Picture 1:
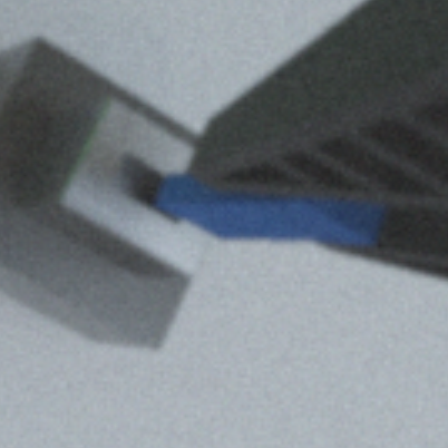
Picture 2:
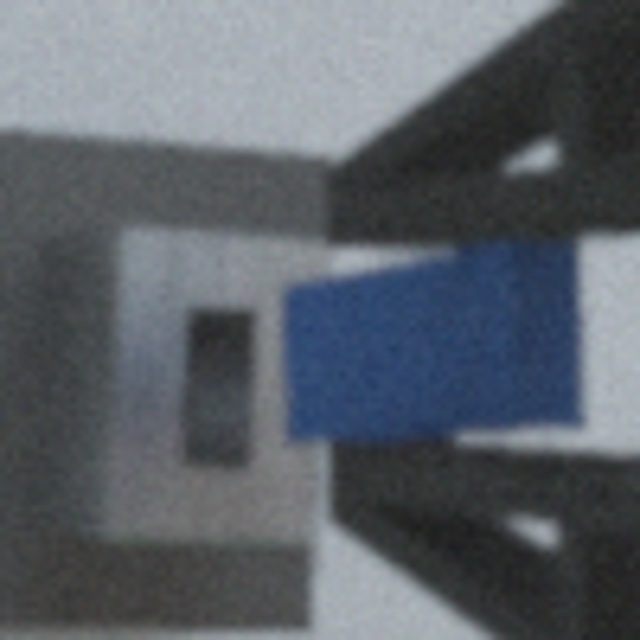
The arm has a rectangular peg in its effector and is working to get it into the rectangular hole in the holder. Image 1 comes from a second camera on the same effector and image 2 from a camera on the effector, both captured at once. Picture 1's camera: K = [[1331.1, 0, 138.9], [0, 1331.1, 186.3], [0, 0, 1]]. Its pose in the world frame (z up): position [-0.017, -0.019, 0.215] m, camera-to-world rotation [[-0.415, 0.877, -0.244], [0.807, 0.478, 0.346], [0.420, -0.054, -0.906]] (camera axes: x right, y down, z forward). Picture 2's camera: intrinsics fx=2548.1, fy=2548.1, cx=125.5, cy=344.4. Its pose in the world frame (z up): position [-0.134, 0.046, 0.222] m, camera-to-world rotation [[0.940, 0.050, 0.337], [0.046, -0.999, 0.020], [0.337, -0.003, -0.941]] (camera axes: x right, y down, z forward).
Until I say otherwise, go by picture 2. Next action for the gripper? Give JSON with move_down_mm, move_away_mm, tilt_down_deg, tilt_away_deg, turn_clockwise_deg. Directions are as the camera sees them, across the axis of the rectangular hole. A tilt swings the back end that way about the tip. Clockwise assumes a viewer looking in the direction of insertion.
{"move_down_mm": 1.9, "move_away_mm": -2.4, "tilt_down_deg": 3, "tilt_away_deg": 0, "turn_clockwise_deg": 3}
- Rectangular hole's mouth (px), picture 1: [152, 188]
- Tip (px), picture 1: [194, 206]
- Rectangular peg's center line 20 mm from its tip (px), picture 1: [277, 205]
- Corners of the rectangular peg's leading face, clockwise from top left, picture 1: [167, 172], [233, 208], [220, 240], [154, 204]
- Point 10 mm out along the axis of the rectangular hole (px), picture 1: [184, 184]
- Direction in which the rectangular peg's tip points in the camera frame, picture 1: [-0.46, 0.02, 0.89]
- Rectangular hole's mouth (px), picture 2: [219, 387]
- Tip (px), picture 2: [313, 364]
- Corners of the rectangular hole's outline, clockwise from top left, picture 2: [187, 304], [258, 309], [250, 469], [180, 467]
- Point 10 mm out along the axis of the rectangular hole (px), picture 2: [271, 389]
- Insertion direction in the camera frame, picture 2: [-0.34, 0.00, 0.94]
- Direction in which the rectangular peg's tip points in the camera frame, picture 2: [-0.34, 0.06, 0.94]
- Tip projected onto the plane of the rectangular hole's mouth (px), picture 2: [250, 363]
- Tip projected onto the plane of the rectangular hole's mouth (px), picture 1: [156, 210]

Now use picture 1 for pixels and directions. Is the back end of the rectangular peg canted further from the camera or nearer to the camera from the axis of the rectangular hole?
Further
